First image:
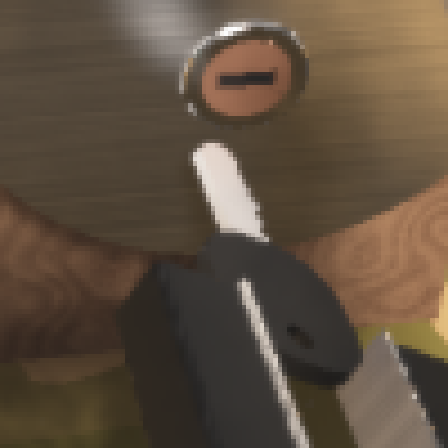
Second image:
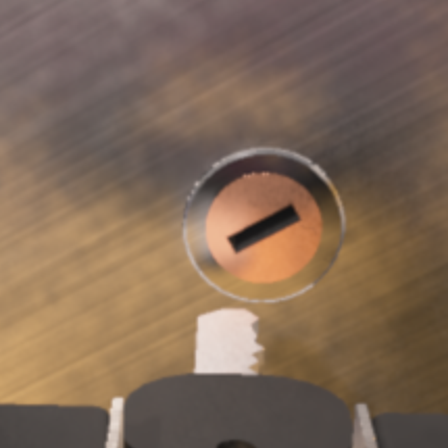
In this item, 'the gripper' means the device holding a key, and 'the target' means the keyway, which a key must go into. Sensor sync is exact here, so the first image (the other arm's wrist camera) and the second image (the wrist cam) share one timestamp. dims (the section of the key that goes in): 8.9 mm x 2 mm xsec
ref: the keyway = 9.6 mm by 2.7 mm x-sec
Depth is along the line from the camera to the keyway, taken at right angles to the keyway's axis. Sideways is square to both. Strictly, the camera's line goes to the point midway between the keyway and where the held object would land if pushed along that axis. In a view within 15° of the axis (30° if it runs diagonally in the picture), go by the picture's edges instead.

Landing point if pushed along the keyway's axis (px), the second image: (232, 289)
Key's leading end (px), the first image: (214, 149)

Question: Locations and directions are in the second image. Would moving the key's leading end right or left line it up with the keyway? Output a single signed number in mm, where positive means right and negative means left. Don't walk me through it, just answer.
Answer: +4.6

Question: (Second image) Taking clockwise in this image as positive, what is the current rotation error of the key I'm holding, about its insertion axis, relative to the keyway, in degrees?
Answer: +30°

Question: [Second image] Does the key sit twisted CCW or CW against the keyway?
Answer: It sits twisted 30° CW.
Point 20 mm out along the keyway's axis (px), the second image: (270, 283)
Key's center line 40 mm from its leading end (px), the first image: (293, 342)
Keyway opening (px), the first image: (246, 79)
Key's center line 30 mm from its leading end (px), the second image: (235, 417)
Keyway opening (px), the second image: (263, 228)

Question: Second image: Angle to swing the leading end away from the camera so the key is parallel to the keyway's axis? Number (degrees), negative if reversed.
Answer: -2

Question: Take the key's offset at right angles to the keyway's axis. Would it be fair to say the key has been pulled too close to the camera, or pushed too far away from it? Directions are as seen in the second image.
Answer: pushed

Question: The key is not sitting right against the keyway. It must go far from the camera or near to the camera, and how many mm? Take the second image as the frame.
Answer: Near to the camera, by 8.1 mm.
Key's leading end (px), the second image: (234, 316)
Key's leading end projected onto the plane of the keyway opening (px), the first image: (199, 110)
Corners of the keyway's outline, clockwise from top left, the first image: (218, 74), (276, 69), (275, 83), (216, 88)

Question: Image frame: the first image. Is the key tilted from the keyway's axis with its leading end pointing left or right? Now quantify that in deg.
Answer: Left, 1°
